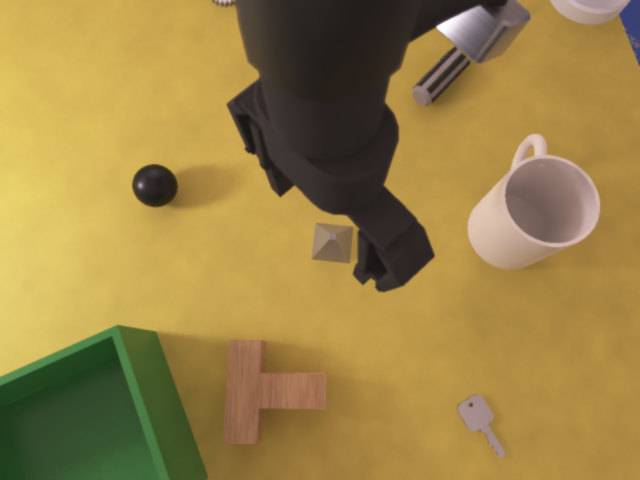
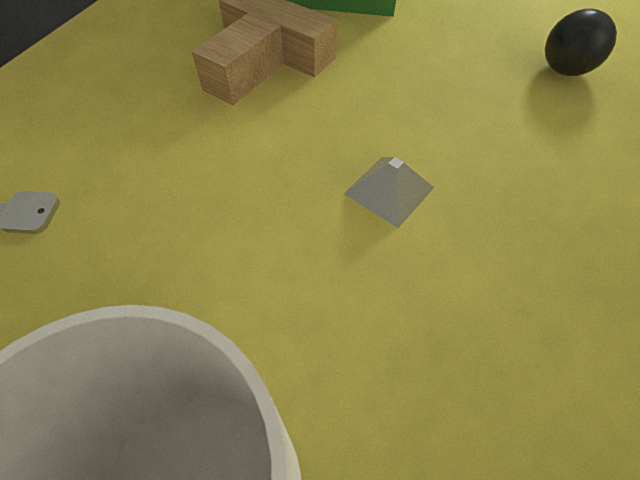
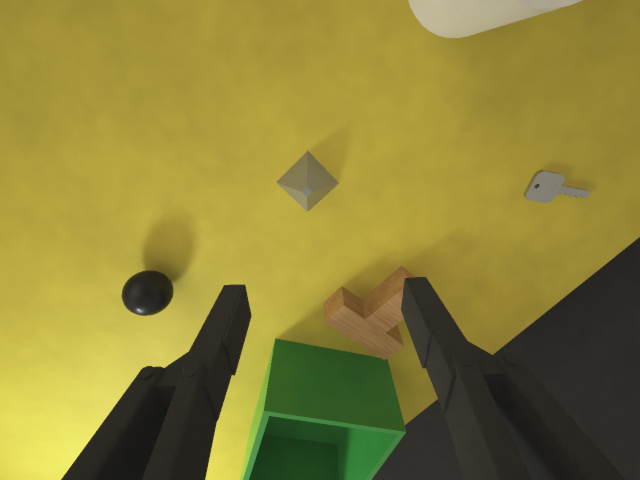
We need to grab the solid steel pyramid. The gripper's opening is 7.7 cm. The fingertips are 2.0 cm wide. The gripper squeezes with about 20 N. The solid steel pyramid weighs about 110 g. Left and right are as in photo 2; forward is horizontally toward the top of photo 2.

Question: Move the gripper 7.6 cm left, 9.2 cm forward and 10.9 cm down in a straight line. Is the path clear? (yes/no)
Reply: no
